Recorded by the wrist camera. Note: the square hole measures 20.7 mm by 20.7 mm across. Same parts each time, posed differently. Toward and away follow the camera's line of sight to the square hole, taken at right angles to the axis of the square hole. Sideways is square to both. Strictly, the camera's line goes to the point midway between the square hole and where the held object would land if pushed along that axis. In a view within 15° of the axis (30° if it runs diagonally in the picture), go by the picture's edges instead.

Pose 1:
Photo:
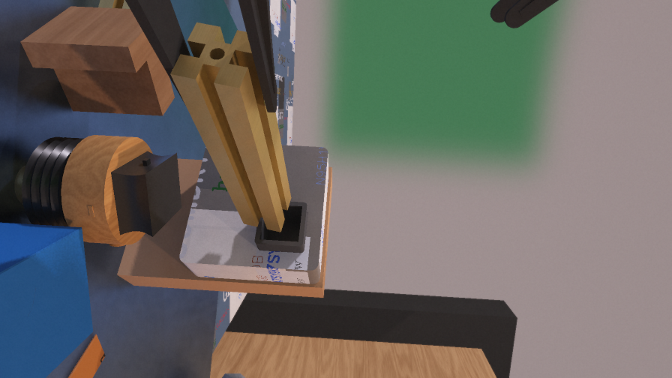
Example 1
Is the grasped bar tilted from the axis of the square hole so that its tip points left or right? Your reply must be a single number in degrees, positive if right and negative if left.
0

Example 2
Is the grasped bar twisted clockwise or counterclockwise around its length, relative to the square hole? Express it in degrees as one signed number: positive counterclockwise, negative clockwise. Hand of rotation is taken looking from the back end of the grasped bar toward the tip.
-9

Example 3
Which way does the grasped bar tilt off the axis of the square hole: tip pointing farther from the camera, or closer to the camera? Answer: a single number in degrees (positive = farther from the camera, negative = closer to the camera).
2

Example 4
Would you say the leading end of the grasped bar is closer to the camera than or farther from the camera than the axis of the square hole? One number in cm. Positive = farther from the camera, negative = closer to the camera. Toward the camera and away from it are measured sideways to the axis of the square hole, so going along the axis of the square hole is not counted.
0.57

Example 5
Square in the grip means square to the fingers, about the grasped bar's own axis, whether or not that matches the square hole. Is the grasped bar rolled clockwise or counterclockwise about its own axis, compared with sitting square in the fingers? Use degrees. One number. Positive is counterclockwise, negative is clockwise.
-13

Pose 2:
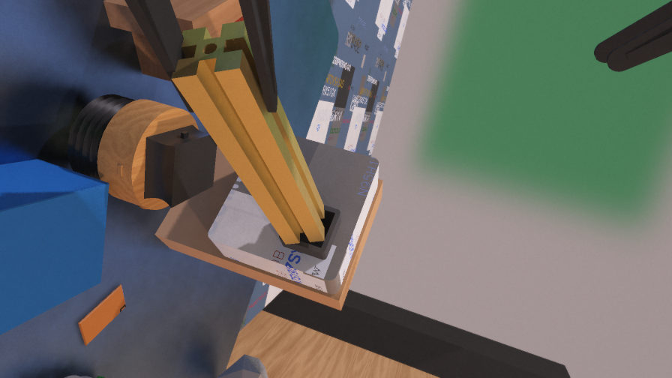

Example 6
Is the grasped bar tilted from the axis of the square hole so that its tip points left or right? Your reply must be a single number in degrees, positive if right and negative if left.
6

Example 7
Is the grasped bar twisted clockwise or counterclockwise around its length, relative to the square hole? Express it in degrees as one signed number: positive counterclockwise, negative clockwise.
22

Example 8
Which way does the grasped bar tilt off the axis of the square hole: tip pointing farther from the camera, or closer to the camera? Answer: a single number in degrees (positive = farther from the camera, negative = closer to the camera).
-4

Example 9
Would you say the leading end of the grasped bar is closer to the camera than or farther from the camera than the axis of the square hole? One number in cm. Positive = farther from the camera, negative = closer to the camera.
-0.10

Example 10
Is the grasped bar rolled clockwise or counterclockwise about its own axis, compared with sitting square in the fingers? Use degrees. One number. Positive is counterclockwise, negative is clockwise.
1

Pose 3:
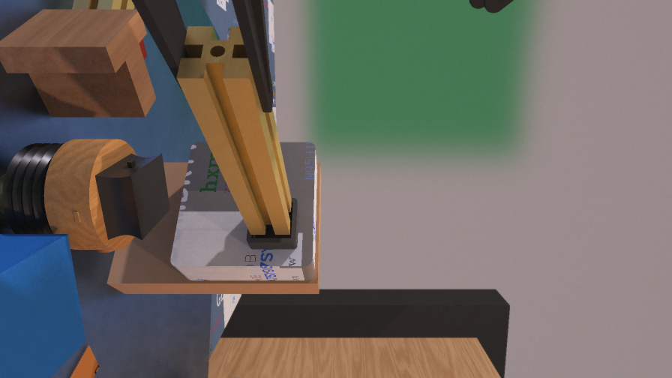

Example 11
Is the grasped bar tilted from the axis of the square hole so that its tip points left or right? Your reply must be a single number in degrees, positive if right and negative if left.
0

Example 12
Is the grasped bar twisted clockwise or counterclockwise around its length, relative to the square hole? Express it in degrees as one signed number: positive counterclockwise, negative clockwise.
0

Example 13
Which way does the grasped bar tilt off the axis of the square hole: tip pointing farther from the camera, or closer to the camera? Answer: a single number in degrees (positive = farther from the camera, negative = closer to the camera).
0

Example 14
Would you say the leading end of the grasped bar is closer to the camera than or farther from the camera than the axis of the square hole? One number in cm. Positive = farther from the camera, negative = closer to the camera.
0.00

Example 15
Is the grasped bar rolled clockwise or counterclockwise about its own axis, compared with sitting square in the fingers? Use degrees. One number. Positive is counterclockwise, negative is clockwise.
0

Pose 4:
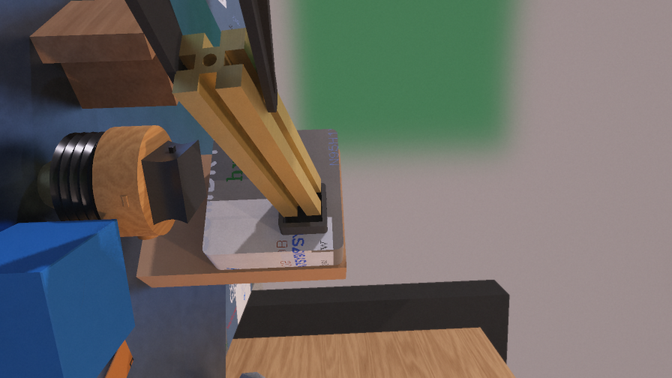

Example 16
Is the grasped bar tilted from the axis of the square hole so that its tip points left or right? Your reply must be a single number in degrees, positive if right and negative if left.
10

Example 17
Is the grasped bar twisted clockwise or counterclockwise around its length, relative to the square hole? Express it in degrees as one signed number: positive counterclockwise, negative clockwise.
-3

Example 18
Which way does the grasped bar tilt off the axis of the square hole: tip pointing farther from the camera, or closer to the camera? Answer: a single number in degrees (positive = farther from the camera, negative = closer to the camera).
5

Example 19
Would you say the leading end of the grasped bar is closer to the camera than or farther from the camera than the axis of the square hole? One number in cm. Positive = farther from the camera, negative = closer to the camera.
0.22

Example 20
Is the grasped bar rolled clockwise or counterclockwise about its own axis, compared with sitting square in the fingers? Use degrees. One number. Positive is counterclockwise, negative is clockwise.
1

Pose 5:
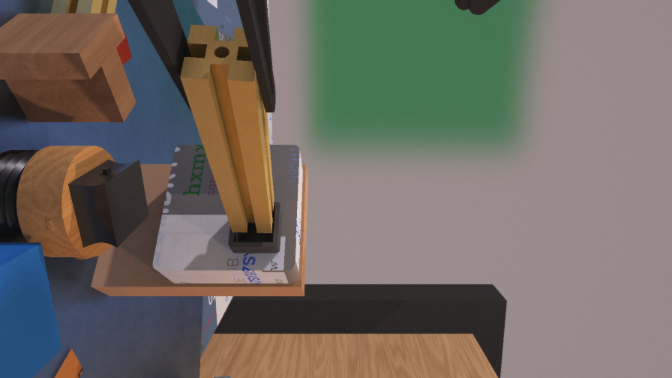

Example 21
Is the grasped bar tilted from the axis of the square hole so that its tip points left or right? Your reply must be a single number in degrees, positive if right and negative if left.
-5

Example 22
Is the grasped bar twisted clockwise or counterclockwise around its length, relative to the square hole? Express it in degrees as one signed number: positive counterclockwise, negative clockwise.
0

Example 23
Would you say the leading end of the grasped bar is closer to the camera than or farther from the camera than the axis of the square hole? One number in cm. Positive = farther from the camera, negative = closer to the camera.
0.28

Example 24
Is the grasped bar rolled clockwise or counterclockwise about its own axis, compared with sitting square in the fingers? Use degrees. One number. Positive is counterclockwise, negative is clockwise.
0

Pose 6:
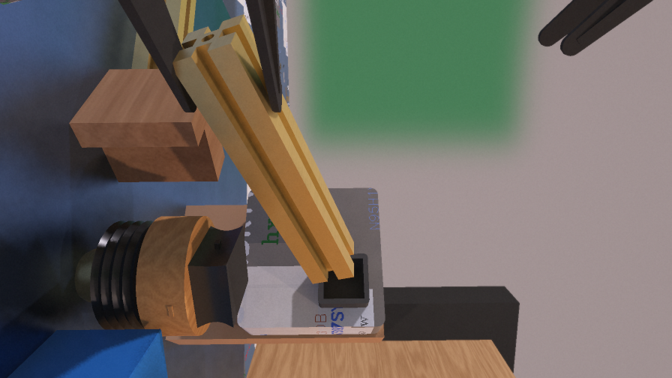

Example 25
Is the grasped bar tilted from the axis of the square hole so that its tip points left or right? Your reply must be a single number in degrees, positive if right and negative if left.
19

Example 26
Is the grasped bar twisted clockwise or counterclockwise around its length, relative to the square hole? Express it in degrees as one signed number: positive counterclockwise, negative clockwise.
1

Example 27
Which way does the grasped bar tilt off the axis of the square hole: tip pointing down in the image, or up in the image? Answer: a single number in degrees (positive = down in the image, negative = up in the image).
19

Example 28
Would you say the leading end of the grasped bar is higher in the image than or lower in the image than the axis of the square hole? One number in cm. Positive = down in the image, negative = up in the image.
-0.27

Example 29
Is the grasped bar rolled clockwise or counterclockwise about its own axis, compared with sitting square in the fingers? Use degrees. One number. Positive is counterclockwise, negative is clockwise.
-2
